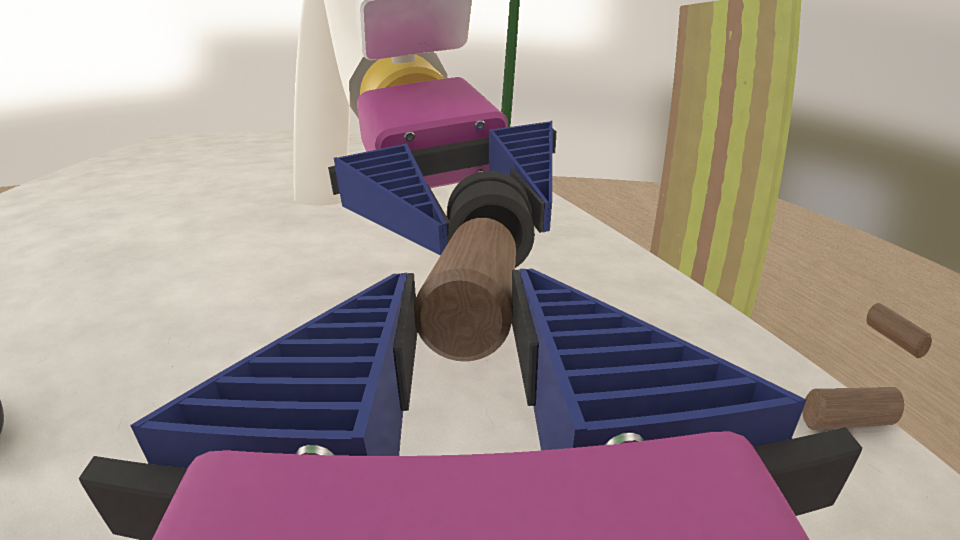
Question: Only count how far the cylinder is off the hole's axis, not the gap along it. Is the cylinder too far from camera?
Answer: No
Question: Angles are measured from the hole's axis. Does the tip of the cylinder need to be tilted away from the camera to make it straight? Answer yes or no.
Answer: no
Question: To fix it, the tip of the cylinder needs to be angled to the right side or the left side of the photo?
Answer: It needs to be angled to the left side.
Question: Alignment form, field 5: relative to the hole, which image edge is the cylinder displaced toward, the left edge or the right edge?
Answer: Left edge
